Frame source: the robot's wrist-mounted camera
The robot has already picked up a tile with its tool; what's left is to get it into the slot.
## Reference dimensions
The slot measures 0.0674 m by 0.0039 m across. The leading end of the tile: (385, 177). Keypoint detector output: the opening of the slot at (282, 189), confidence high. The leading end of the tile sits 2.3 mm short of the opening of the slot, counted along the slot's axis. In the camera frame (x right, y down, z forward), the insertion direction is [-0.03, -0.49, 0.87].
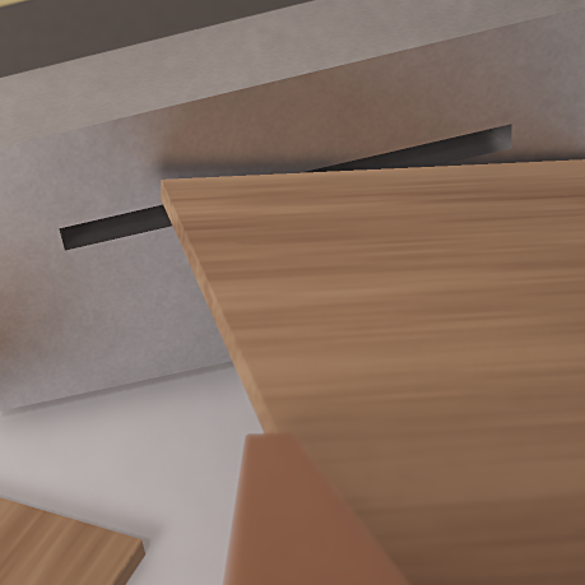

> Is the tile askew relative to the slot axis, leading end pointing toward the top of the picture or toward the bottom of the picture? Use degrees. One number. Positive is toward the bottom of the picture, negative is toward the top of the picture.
0

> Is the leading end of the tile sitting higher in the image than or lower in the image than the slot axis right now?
higher

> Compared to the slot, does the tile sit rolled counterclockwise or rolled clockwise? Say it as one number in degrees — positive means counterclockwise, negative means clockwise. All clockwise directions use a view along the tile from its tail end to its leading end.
-12
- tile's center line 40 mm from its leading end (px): (525, 317)
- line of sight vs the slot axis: 28°
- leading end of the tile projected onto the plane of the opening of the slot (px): (380, 171)
